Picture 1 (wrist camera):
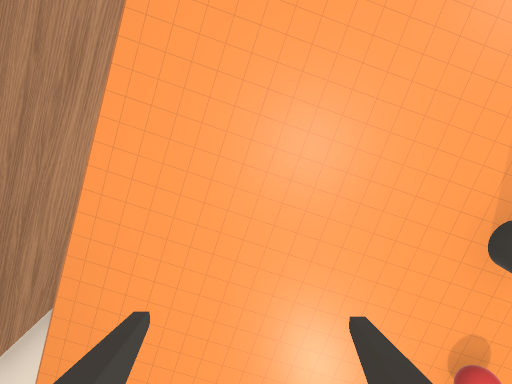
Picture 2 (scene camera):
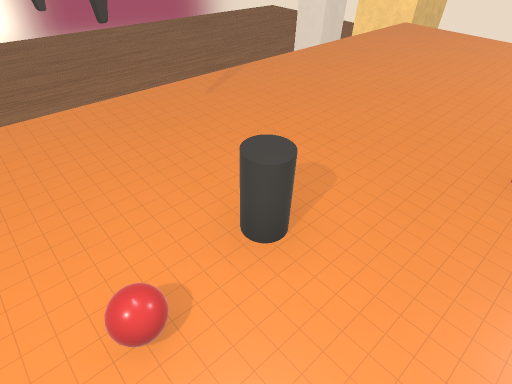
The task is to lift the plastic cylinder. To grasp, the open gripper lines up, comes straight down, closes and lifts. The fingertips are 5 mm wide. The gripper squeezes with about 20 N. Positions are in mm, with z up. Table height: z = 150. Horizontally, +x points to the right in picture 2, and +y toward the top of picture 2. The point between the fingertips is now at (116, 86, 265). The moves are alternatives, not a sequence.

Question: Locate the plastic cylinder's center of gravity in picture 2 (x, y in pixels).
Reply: (266, 190)

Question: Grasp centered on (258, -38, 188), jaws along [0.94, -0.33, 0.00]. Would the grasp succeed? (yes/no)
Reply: no

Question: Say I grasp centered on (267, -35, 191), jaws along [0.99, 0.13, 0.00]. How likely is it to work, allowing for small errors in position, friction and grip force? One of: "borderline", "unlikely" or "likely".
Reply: unlikely

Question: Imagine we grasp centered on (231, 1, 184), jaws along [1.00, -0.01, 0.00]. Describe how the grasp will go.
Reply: A finger hits the plastic cylinder on the way in.

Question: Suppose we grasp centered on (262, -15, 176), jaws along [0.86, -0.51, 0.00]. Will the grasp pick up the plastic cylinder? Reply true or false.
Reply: true

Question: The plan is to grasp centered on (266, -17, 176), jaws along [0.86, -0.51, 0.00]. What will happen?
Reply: It's held firmly, and lifts cleanly.

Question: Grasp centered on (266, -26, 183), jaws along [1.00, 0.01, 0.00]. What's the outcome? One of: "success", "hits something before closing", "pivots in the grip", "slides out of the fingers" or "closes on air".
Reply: success
